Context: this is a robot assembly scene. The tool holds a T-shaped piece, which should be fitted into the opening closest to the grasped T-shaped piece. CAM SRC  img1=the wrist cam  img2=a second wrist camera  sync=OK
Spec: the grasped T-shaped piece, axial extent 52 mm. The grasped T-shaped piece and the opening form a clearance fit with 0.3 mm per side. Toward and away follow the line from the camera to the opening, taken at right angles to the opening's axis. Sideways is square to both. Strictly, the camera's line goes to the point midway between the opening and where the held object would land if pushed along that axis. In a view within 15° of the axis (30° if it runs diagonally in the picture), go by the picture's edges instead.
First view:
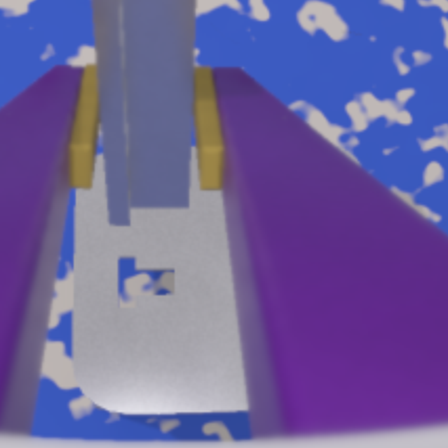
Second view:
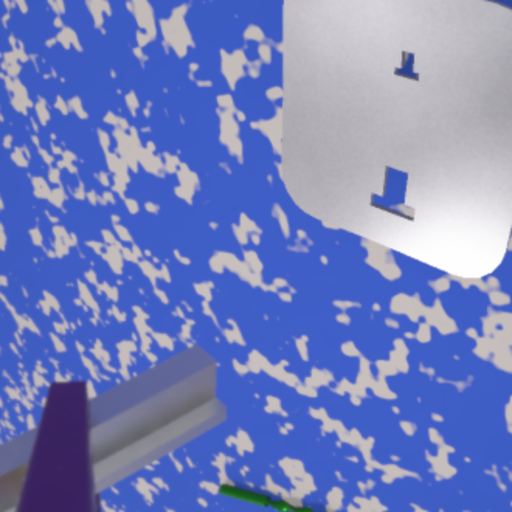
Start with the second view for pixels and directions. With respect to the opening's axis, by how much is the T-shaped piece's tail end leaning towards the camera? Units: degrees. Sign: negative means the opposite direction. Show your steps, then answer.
If it were straight, the T-shaped piece would be seen about 56° from end-on
It's seen about 64° from end-on
Its tail end leans 64 - 56 = 8° further from the camera, so its tip points nearer to the camera
=> -8
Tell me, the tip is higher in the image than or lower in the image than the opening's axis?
Lower
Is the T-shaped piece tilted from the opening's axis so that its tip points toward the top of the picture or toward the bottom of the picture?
Down
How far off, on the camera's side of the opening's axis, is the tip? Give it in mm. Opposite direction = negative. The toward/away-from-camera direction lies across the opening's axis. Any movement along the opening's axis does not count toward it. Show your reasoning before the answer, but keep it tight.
The second view: tip at (208, 376), opening at (394, 191)
The first view: tip at (149, 195), opening at (146, 281)
Let g be the gap along the axis, d the offset away from the second view's camera, and s the offset downward in the second view
s ≈ 3.0 mm
In the second view it looks 42.5 mm out along the axis: 0.59 g + 0.81 d - 0.01 s = 42.5
In the first view it looks 0.1 mm across the axis (right is positive): -0.85 d - 0.53 s = 0.1
Solving: g = 74.8 mm, d = -2.0 mm
=> +2.0
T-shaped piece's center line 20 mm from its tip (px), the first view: (148, 118)
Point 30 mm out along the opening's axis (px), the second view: (331, 247)
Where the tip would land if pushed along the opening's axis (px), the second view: (407, 196)
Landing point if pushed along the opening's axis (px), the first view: (146, 297)
